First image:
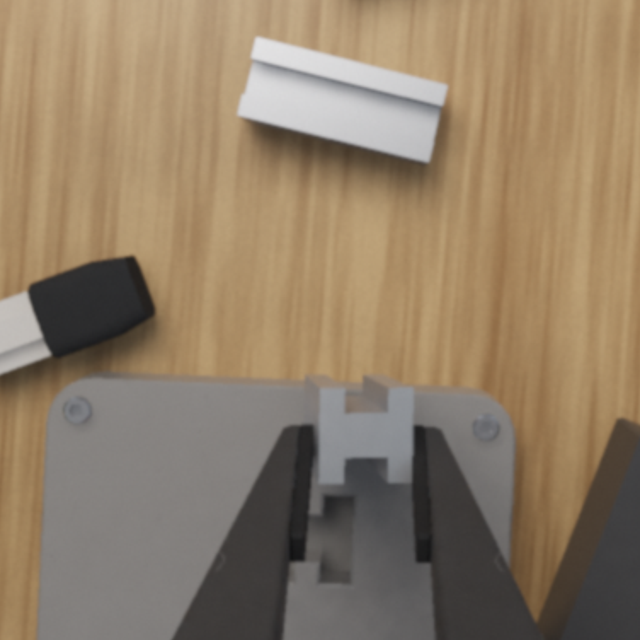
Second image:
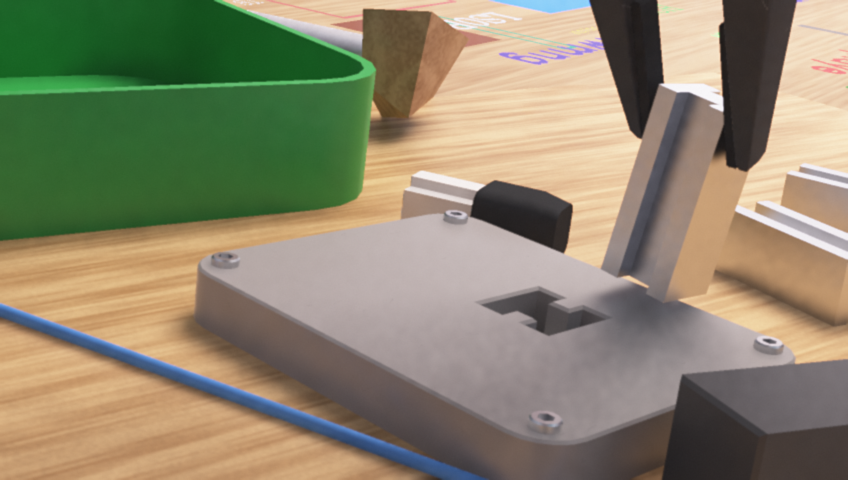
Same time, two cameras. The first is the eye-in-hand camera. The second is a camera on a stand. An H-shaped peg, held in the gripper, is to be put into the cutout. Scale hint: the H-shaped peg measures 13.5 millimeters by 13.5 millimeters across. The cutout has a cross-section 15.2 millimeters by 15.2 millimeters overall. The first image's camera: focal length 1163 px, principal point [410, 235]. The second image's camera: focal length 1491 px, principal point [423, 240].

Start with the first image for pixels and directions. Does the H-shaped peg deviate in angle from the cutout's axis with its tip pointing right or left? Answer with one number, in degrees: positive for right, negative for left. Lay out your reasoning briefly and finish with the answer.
Tip at [343, 414]
30 mm back along its center line: [363, 432]
If it were straight, that would be at [339, 448]
The difference has a component of 23.8 px right
At about 6.88 px/mm, that's 23.8 / 6.88 = 3.5 mm
Its back end leans asin(3.5 / 30) = 7° that way, so its tip points left
So: -7

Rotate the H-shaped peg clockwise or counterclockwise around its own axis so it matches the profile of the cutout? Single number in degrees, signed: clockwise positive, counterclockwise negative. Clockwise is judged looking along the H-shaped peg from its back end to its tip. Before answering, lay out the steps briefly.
Across its tip, its midline runs from [343, 454] to [344, 374]
Matched to the cutout, that would run from [342, 454] to [345, 374]
So it's rolled about 2° counterclockwise
So: 2

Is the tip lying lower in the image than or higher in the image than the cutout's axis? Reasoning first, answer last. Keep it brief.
Tip at [343, 414], cutout at [308, 539]
Gap along the axis ≈ 2.9 mm
Pushed straight in, it lands at [344, 411]
Its miss has a component of 128.0 px up in the image
Scale that way ≈ 5.76 px/mm
Offset = 128.0 / 5.76 = 22.2 mm
So: higher

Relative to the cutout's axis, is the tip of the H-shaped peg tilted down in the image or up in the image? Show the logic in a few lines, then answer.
Tip at [343, 414]
30 mm back along its center line: [363, 432]
If it were straight, that would be at [339, 448]
The difference has a component of 15.0 px up in the image
At about 6.88 px/mm, that's 15.0 / 6.88 = 2.2 mm
Its back end leans asin(2.2 / 30) = 4° that way, so its tip points down in the image
So: down

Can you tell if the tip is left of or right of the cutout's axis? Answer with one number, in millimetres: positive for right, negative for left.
6.2

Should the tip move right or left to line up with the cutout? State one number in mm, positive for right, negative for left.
-6.2
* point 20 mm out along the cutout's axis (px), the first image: [302, 574]
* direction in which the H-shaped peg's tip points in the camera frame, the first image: [-0.15, 0.06, 0.99]
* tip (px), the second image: [653, 281]
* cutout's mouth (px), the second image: [543, 309]
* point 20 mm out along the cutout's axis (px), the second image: [561, 193]
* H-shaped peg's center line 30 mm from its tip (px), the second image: [708, 117]
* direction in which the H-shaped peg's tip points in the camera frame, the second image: [-0.25, 0.91, 0.33]
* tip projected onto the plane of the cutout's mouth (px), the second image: [650, 297]
